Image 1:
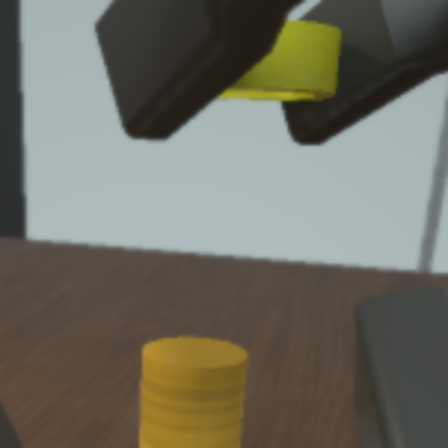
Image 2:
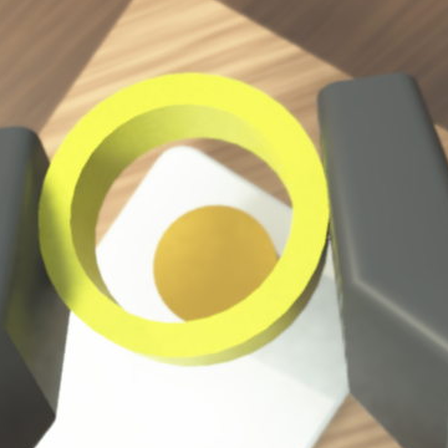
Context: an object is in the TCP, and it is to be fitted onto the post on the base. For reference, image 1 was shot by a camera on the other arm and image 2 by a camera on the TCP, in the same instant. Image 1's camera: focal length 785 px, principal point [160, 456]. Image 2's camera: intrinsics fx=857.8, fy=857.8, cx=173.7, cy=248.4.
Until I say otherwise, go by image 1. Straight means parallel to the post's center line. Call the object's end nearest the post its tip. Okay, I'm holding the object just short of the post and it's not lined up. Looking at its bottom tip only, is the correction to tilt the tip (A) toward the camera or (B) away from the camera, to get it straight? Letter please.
B
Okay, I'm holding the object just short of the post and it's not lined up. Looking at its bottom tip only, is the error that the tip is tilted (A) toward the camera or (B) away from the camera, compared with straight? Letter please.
A
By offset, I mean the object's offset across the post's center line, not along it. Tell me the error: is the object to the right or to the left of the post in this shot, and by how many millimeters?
To the right, 6.2 millimeters
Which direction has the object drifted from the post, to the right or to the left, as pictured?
It has drifted to the right.
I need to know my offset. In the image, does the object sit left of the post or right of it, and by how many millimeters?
Right of it, 6.2 mm
